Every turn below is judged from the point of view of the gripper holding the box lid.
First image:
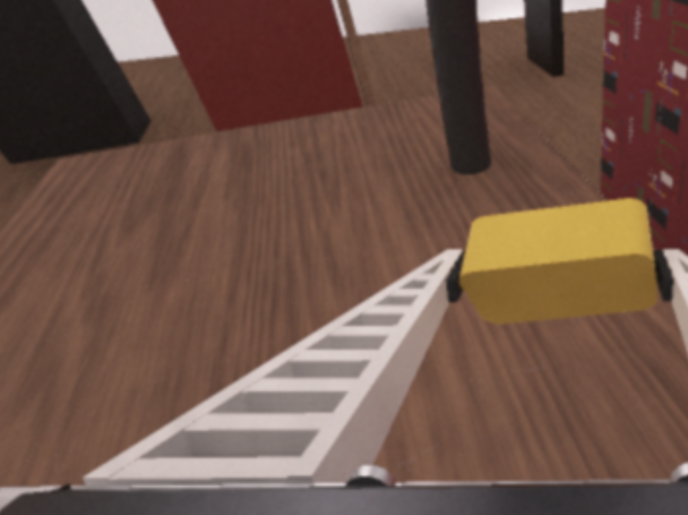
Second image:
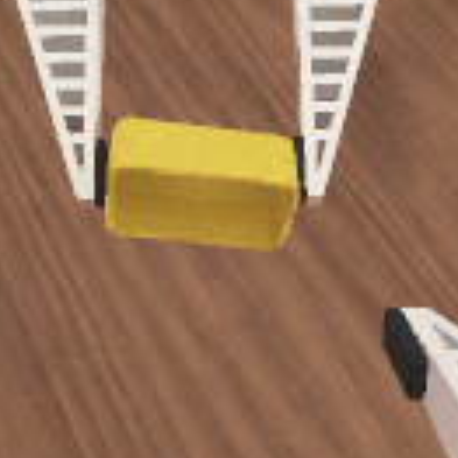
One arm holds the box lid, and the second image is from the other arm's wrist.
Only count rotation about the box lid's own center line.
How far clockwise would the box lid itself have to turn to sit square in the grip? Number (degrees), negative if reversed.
10.1

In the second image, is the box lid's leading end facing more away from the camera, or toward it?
toward

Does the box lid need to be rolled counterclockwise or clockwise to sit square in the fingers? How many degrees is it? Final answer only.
10.1° clockwise
